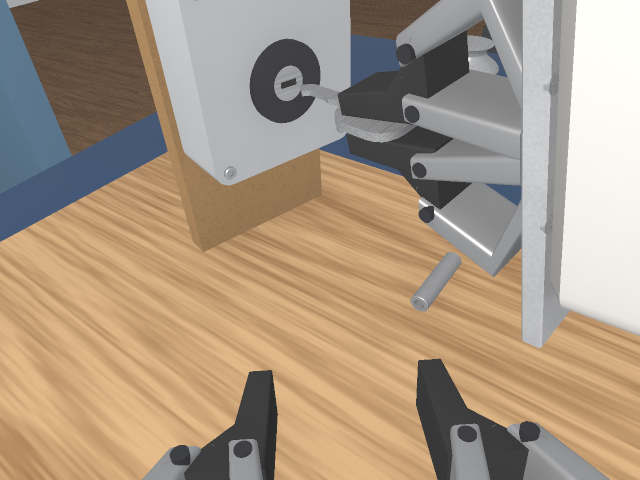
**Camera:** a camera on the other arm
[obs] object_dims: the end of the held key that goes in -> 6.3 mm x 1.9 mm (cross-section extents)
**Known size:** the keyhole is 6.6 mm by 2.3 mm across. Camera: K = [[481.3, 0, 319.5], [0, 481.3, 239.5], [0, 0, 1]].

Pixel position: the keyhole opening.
(288, 83)
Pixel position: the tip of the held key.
(302, 88)
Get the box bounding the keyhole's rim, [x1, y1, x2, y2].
[280, 77, 296, 89]
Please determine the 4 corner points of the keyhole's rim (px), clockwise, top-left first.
(280, 83), (296, 77), (296, 84), (281, 89)
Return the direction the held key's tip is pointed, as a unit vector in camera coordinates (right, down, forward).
[-0.73, -0.41, 0.55]
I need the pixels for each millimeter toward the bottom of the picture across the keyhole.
2.9
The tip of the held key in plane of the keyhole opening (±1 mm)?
no
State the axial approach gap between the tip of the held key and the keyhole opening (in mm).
5.0 mm
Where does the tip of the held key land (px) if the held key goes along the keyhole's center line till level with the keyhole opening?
(293, 84)
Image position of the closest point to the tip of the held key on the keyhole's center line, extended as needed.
(296, 87)
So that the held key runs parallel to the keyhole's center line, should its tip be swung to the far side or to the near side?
far side
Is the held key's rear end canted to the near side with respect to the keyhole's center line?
no
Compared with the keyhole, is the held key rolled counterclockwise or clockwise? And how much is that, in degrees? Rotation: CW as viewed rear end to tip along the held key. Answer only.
counterclockwise, 4.6 degrees
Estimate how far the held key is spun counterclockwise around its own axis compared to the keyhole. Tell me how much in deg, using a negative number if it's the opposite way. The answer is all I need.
4.6
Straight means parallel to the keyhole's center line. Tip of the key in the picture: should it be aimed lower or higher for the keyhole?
higher
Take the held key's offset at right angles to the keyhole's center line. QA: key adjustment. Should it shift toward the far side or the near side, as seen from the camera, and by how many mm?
Near side, 2.3 mm
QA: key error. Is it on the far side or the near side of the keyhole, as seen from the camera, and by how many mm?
Far side, 2.3 mm
